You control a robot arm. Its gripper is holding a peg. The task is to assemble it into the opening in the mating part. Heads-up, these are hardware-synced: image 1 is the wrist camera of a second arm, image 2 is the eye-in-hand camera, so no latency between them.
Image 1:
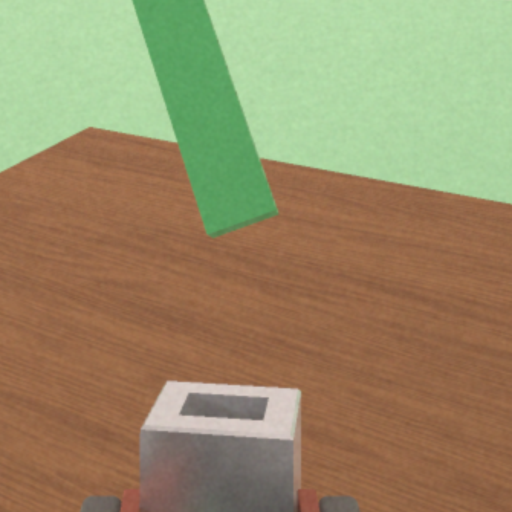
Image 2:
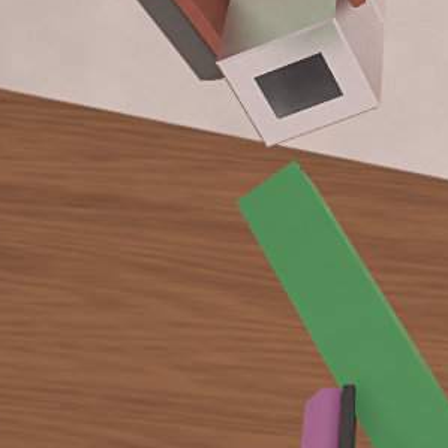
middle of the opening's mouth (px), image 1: (224, 406)
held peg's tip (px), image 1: (243, 224)
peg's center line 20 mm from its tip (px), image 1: (195, 80)
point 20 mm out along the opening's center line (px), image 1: (225, 245)
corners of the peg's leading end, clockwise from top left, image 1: (206, 234), (276, 209), (279, 214), (213, 238)
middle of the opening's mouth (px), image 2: (298, 86)
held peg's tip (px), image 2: (276, 194)
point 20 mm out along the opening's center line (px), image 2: (287, 169)
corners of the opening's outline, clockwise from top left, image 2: (253, 77), (320, 52), (343, 95), (277, 119)
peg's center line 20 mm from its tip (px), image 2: (337, 297)
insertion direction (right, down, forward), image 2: [0.00, -0.72, 0.69]
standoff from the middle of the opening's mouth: 22.4 mm
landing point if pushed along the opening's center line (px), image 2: (290, 99)
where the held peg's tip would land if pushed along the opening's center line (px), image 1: (242, 402)
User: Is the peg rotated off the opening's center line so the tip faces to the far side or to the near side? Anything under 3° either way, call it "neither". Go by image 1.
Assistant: near side
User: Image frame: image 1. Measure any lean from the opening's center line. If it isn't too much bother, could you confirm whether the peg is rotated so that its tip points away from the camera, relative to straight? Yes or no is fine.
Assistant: No
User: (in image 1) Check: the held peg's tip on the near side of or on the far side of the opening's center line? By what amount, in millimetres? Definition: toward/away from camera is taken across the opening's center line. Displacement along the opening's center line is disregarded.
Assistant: 1.2 mm to the far side
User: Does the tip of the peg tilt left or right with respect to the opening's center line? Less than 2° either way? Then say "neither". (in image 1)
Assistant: right
